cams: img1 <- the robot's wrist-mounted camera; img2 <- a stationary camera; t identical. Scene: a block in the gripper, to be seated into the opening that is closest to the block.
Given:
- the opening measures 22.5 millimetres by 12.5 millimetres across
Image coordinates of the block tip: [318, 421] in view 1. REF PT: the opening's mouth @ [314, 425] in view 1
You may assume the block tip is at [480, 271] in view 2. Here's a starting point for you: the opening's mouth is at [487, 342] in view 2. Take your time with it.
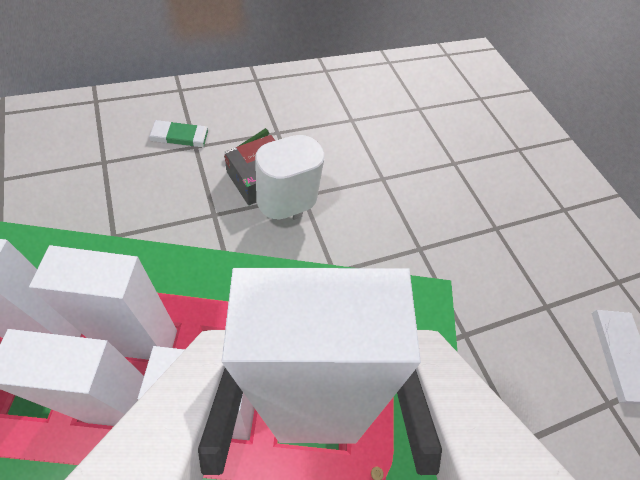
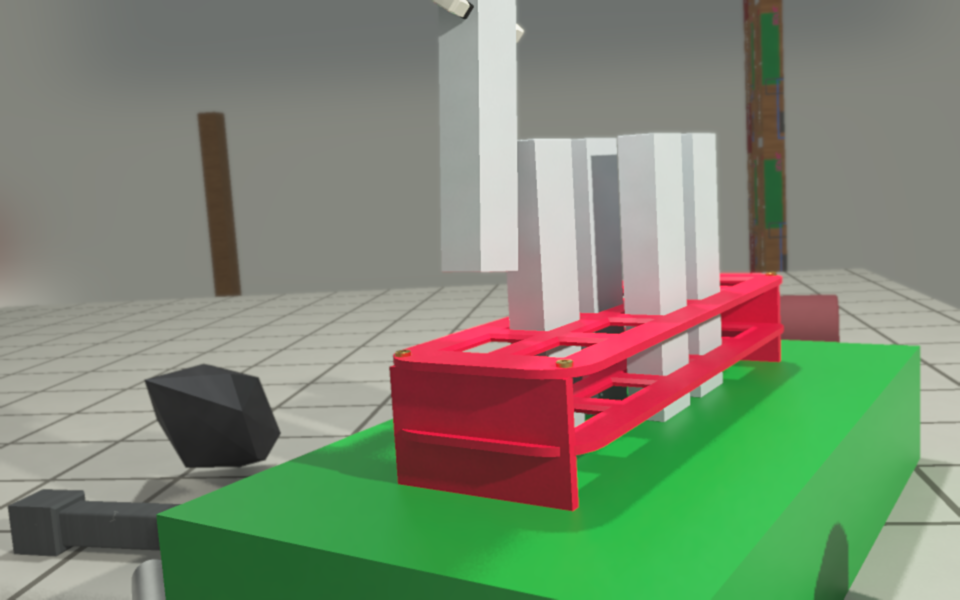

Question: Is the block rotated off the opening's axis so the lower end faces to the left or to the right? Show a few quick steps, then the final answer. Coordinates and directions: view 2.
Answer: Lower end at [480, 271]
50 mm back along its center line: [478, 77]
If it were straight, that would be at [468, 74]
The difference has a component of 10.1 px to the right
At about 3.92 px/mm, that's 10.1 / 3.92 = 2.6 mm
Its rear end leans asin(2.6 / 50) = 3° that way, so its lower end points to the left
So: left
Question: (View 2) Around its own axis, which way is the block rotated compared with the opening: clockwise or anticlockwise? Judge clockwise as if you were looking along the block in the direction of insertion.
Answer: anticlockwise
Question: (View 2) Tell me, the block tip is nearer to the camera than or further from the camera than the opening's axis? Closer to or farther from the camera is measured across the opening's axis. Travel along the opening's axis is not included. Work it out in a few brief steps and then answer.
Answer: Lower end at [480, 271], opening at [487, 342]
Gap along the axis ≈ 18.5 mm
Pushed straight in, it lands at [485, 341]
Its miss has a component of 0.9 px further from the camera
Scale that way ≈ 0.68 px/mm
Offset = 0.9 / 0.68 = 1.3 mm
So: further
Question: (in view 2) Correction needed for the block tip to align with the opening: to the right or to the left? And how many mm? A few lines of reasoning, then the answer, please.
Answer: Lower end at [480, 271], opening at [487, 342]
Gap along the axis ≈ 18.5 mm
Pushed straight in, it lands at [485, 341]
Its miss has a component of 2.6 px to the left
Scale that way ≈ 3.83 px/mm
Offset = 2.6 / 3.83 = 0.7 mm
So: 0.7 mm right
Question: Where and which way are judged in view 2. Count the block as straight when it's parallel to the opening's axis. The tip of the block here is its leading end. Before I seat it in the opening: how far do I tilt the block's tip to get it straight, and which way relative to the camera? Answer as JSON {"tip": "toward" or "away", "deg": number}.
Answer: {"tip": "away", "deg": 5}
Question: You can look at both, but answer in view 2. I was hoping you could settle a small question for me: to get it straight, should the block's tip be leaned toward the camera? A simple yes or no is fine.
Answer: No
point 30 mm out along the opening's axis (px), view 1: [326, 410]
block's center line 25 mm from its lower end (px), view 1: [318, 405]
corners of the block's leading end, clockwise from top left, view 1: [281, 400], [354, 400], [356, 443], [279, 443]
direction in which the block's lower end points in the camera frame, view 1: [-0.01, 0.52, 0.85]
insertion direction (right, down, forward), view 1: [-0.11, 0.51, 0.85]
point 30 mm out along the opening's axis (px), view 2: [480, 227]
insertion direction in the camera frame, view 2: [0.06, 0.99, 0.13]
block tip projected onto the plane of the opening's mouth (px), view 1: [311, 429]
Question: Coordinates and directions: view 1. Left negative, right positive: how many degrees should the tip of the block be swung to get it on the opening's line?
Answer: -6°
